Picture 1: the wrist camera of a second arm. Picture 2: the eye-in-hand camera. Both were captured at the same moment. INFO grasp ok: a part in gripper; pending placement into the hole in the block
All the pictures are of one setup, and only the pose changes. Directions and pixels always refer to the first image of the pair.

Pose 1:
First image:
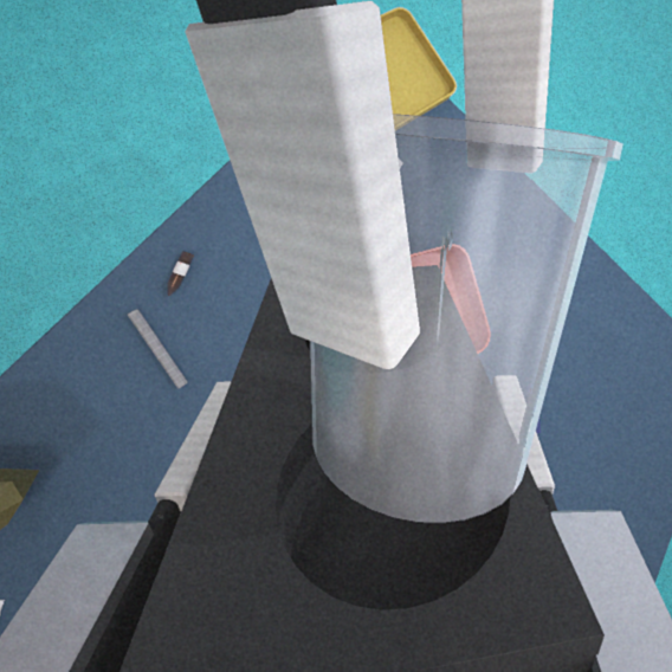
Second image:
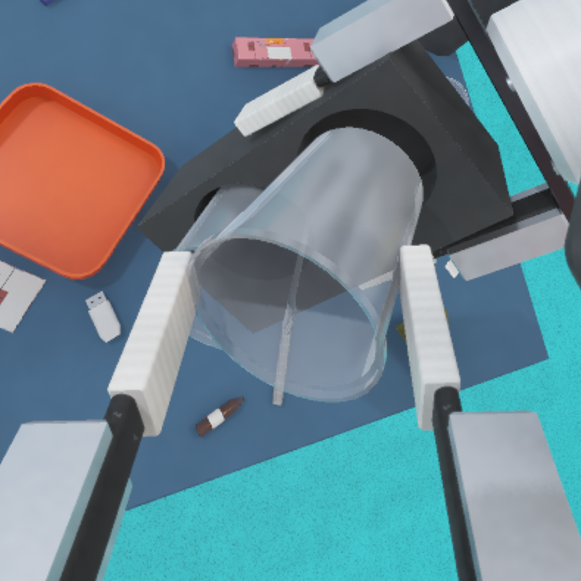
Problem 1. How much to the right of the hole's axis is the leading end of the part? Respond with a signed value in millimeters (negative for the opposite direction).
5.5
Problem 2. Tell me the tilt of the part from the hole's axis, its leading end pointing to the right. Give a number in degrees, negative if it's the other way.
-6.9
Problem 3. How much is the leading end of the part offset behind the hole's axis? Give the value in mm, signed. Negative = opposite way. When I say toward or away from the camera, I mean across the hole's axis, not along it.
-4.1

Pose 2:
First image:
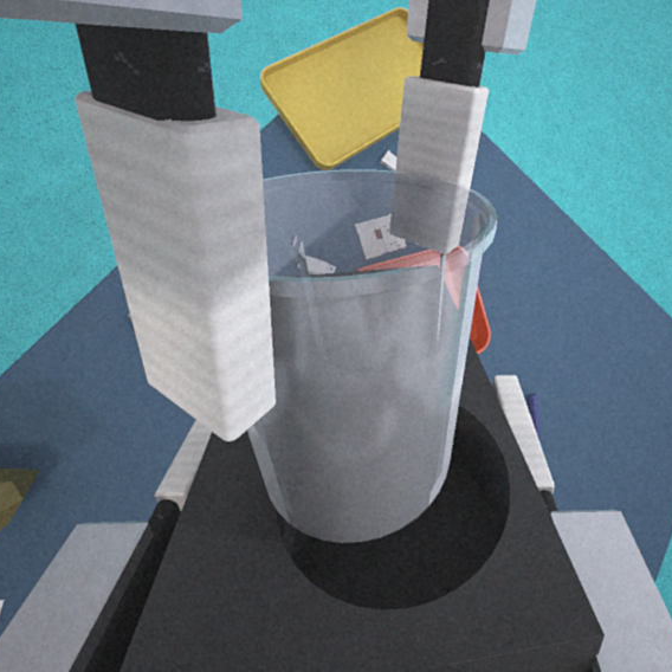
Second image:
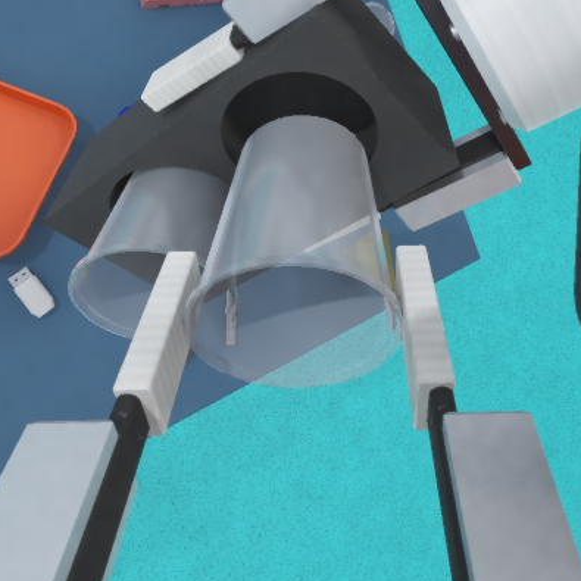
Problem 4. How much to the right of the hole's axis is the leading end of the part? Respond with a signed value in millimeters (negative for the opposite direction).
-7.1
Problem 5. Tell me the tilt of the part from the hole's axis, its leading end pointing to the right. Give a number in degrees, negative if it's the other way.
-1.1
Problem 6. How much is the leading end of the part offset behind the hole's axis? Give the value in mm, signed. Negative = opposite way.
4.3

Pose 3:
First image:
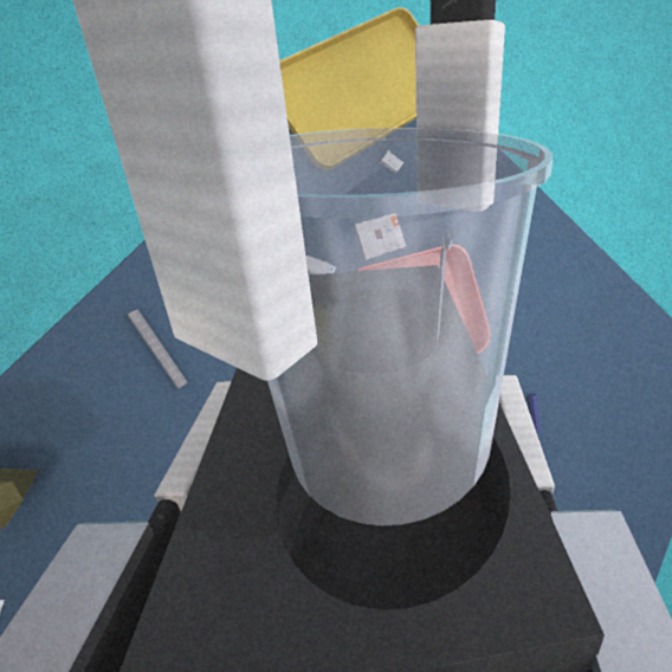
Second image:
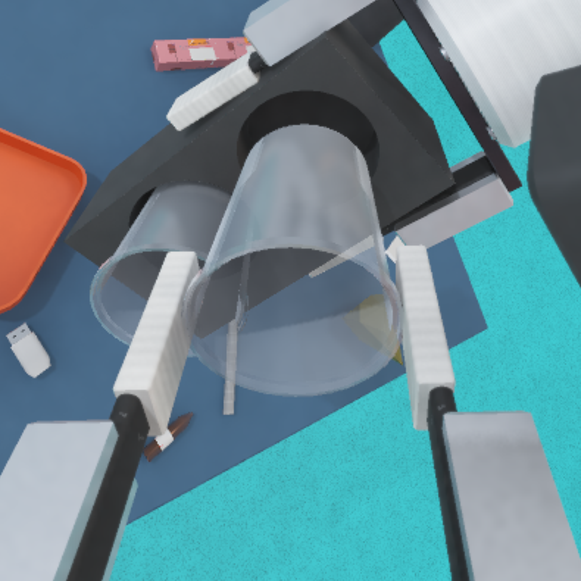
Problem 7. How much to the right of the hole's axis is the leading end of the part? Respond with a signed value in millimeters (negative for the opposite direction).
0.0
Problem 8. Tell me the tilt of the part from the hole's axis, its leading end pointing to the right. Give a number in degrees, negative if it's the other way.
0.0
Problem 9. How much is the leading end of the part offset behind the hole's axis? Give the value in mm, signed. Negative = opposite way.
0.0

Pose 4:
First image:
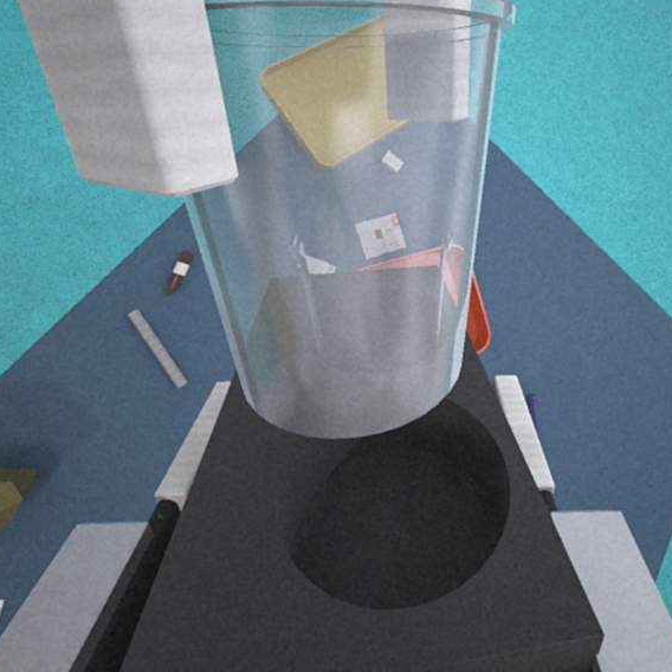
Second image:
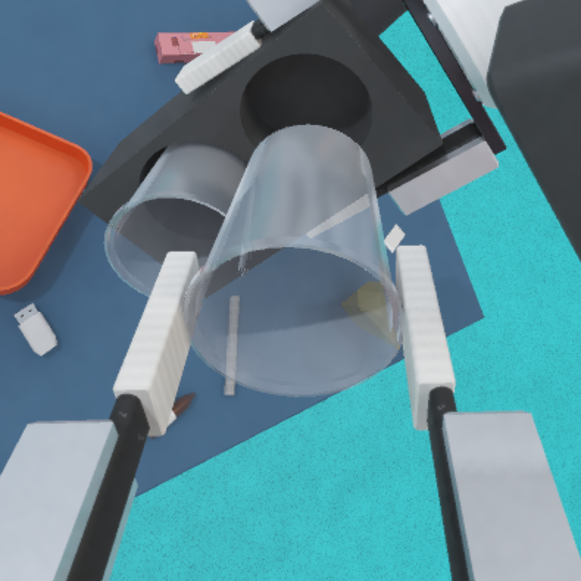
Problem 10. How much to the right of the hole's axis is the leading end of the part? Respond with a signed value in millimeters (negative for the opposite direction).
-6.1
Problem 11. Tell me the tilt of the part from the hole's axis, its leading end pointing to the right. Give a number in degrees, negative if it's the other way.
-0.4
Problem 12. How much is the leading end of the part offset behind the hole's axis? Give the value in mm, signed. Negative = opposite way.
1.6

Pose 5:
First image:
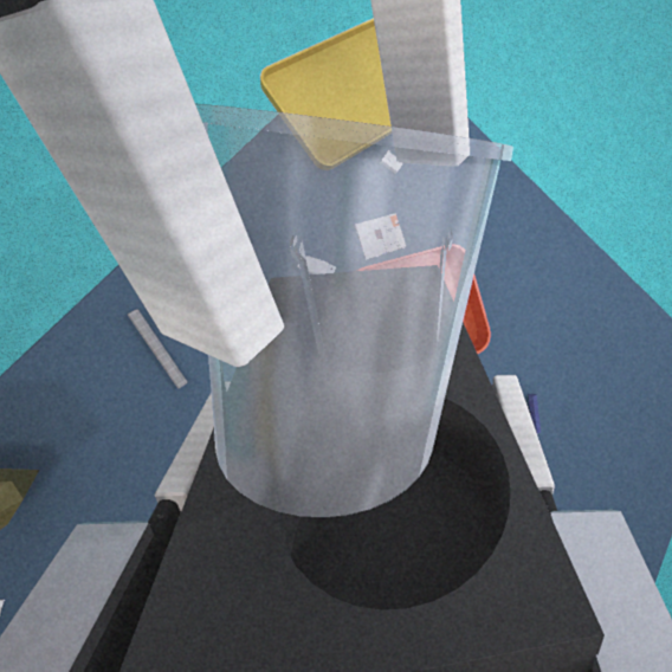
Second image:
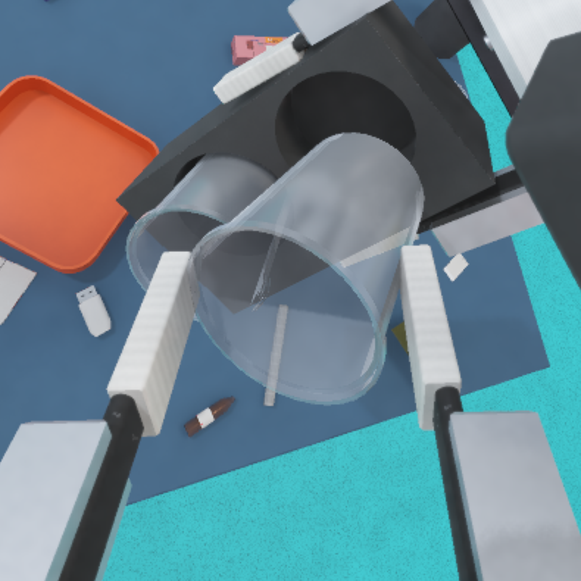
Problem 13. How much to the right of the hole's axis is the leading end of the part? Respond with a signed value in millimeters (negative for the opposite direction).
-11.9
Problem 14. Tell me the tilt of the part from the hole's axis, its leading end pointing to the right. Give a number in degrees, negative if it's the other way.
-9.6
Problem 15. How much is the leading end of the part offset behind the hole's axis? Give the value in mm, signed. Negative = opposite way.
-1.2
